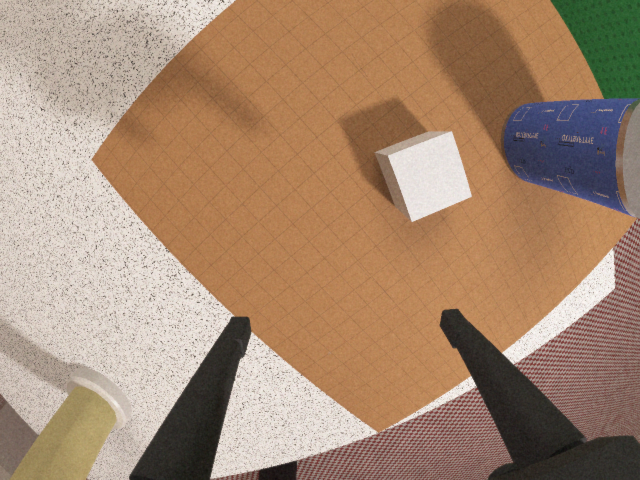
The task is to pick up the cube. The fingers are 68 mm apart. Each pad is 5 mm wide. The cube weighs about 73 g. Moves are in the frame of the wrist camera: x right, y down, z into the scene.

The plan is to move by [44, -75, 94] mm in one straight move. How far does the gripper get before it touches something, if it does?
About 103 mm

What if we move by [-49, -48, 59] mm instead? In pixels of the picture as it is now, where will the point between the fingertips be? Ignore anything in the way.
[246, 205]

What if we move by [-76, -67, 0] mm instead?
[148, 143]
